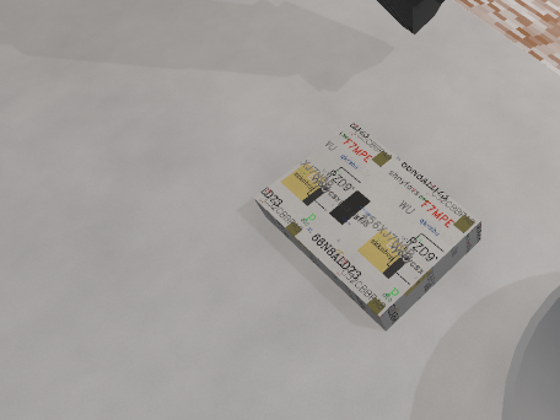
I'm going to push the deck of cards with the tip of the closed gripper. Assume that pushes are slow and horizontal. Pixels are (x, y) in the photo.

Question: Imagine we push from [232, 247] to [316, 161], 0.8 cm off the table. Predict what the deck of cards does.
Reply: It slides, and turns clockwise by about 40° (seen from above).
